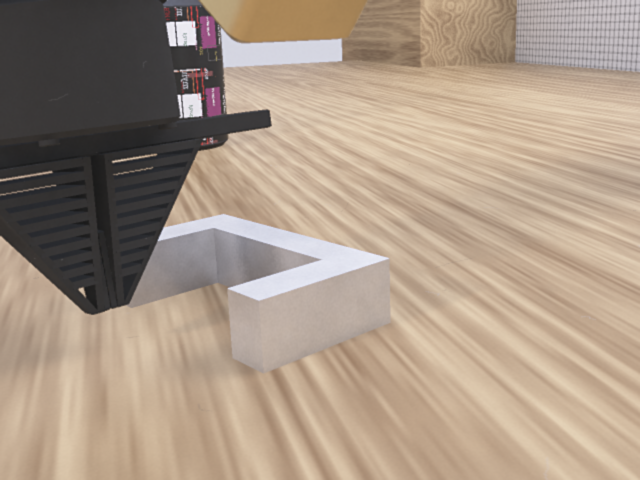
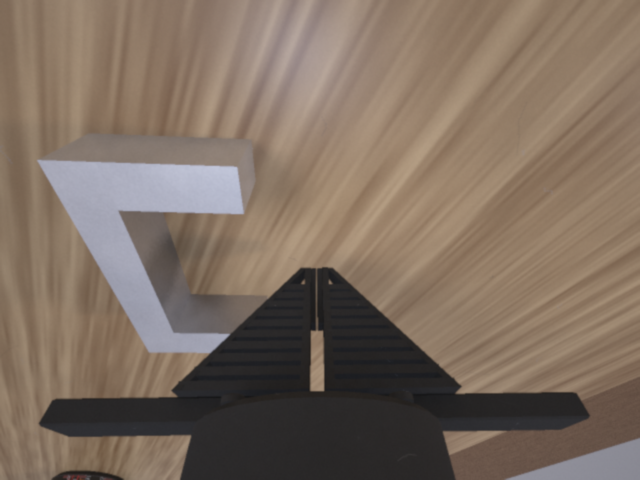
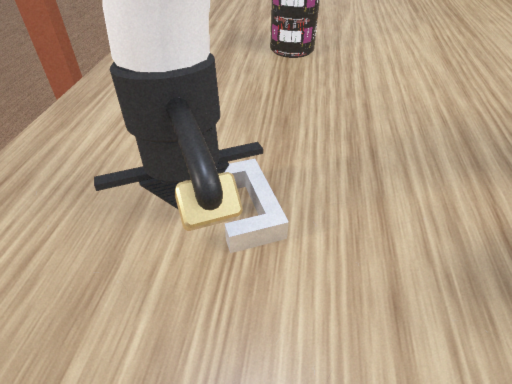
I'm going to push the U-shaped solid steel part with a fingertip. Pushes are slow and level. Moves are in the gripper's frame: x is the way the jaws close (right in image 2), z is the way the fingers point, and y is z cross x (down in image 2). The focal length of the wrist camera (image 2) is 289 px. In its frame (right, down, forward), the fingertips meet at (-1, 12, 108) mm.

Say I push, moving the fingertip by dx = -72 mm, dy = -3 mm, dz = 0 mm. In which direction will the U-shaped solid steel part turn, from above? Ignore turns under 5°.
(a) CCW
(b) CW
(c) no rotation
c

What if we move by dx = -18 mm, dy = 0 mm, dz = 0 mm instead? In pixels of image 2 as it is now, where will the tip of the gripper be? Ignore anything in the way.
(269, 271)
